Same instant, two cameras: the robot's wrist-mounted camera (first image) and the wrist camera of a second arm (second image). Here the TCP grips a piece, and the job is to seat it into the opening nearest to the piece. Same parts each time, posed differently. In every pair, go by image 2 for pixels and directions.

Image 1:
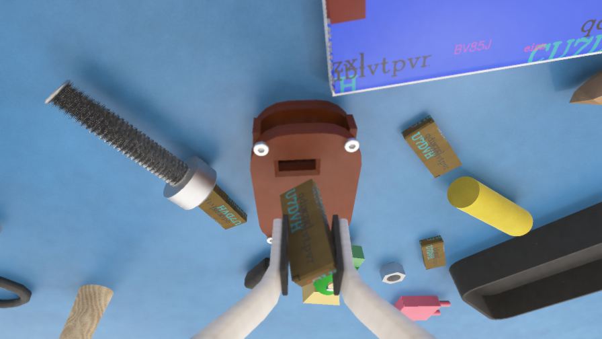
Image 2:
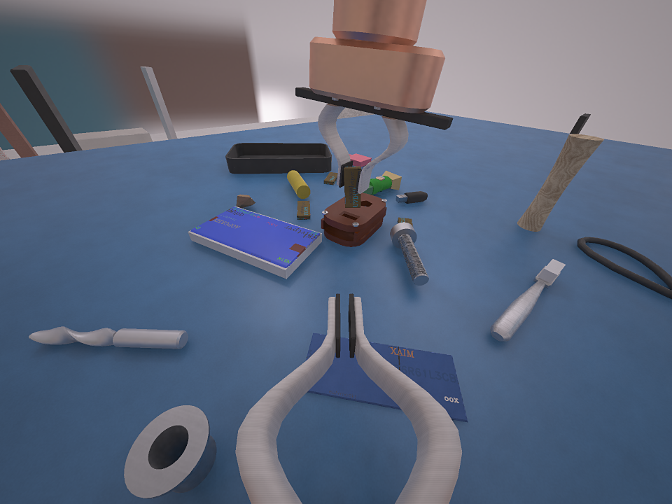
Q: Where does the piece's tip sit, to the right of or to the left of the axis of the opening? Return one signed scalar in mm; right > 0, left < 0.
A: 2.5

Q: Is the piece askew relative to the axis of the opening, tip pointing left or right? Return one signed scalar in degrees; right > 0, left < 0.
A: 5

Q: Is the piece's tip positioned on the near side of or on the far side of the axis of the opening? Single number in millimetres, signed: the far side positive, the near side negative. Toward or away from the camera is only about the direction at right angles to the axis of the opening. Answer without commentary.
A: 4.6

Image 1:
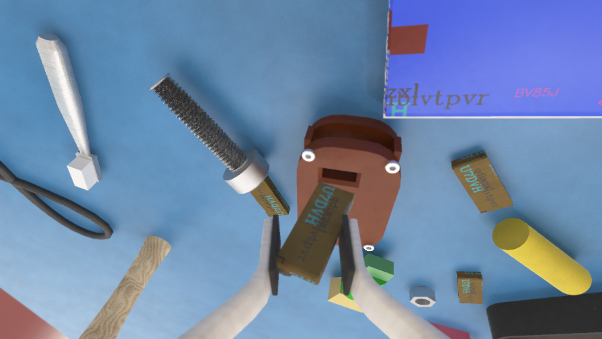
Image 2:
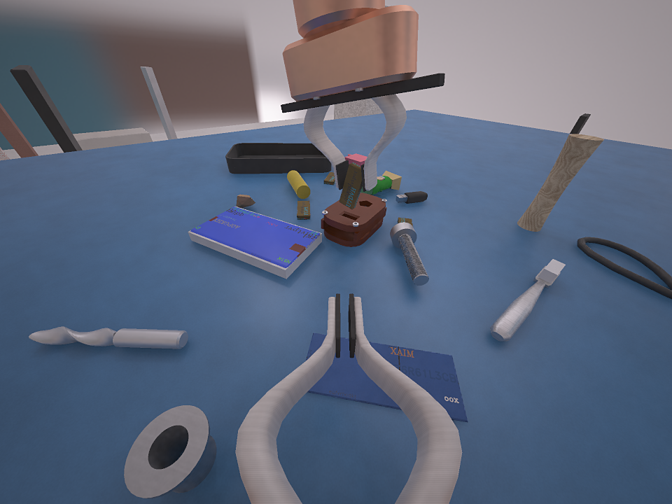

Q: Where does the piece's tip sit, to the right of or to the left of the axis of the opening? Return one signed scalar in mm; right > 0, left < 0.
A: -3.1

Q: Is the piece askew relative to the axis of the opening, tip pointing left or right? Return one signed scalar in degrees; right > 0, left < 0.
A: -11

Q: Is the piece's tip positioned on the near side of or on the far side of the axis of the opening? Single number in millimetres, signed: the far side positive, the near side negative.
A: -4.9
